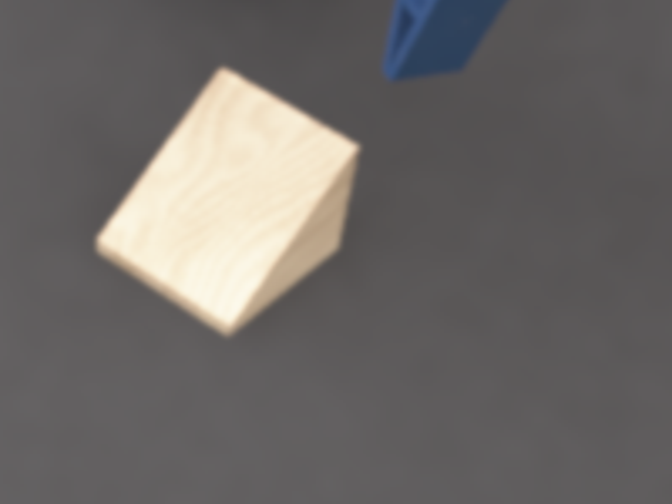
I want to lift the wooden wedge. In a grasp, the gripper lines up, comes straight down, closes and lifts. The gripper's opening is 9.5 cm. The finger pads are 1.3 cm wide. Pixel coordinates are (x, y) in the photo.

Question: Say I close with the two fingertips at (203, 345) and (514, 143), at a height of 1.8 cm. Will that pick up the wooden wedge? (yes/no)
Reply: no
